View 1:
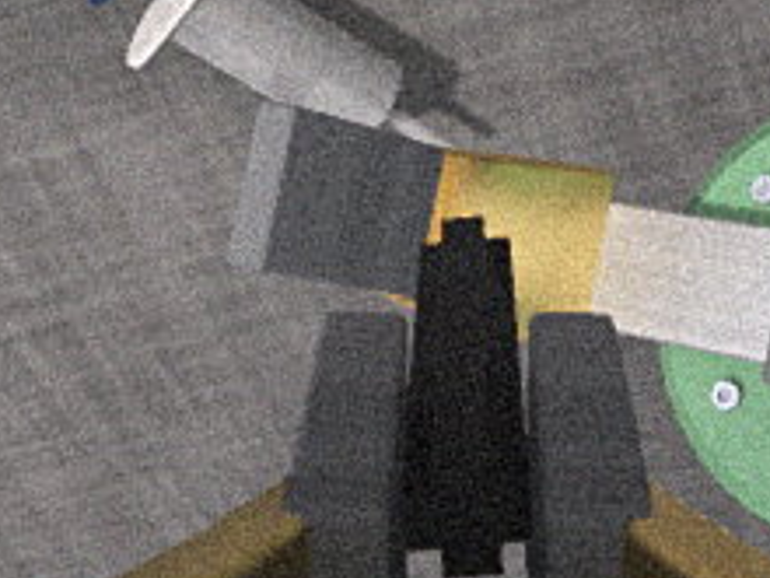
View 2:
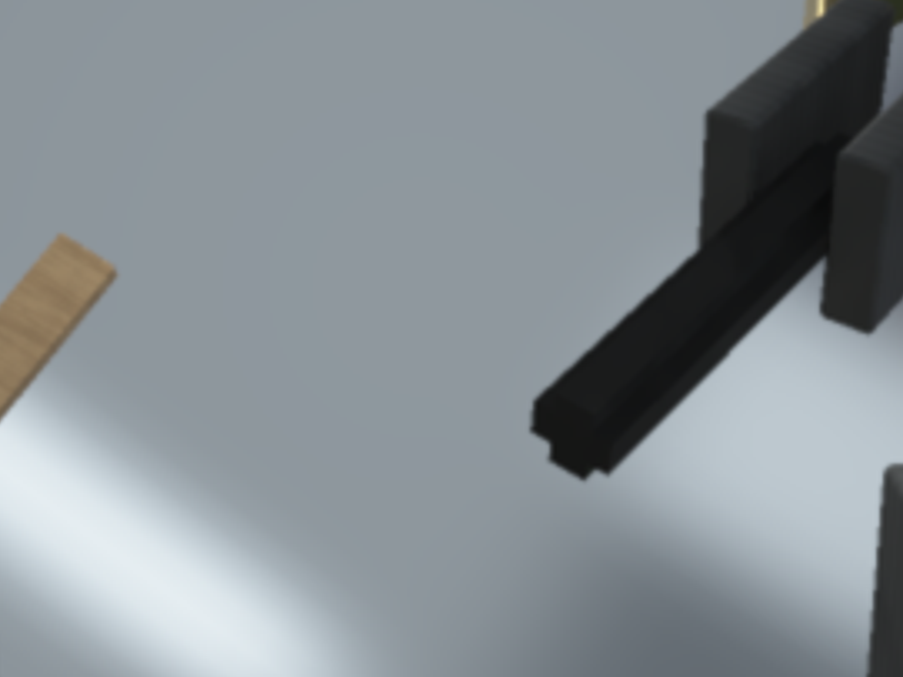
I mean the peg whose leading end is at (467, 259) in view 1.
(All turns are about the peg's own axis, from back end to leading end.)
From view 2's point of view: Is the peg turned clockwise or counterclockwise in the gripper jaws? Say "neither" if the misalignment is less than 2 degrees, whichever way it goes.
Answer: clockwise
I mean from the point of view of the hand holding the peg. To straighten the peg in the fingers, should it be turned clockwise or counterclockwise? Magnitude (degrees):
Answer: 6 degrees clockwise
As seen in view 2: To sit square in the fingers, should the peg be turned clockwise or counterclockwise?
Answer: counterclockwise
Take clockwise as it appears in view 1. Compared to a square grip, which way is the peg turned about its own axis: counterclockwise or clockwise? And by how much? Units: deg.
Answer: 6 degrees counterclockwise
